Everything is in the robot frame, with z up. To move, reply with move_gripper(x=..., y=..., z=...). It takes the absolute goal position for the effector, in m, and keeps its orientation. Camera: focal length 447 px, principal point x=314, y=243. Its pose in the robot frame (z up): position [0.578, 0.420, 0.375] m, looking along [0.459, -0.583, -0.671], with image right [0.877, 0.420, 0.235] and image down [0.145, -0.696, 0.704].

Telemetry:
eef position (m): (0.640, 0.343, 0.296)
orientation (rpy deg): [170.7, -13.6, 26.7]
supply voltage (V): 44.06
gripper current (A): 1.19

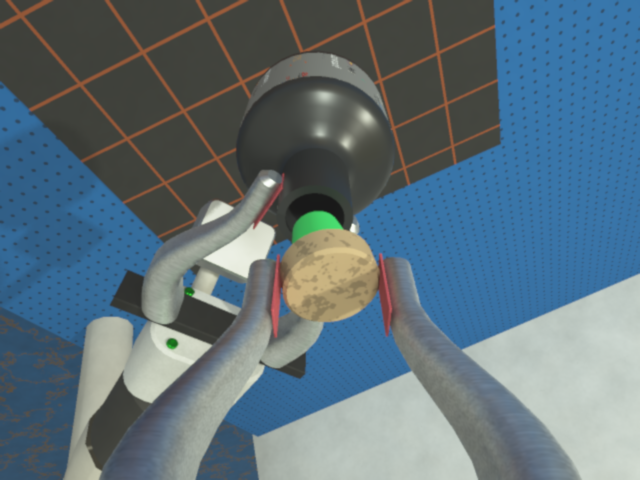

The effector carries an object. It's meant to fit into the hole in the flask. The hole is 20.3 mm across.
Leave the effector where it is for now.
move_gripper(x=0.640, y=0.343, z=0.296)
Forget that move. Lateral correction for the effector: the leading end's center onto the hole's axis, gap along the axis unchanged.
move_gripper(x=0.640, y=0.341, z=0.296)
